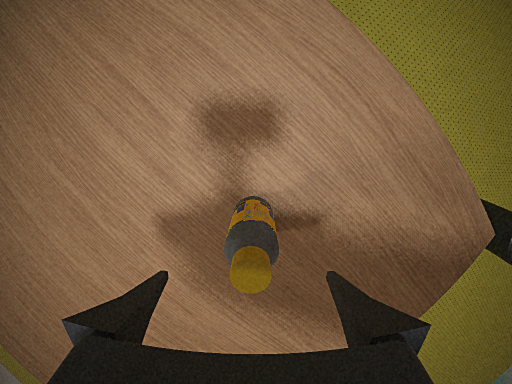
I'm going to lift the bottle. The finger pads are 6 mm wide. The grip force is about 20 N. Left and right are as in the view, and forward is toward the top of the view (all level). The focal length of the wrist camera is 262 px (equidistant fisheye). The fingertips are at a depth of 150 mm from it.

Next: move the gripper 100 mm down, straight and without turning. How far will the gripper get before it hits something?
About 87 mm

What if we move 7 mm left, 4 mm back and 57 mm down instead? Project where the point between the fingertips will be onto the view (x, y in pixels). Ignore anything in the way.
[239, 243]

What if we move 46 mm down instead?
[248, 244]
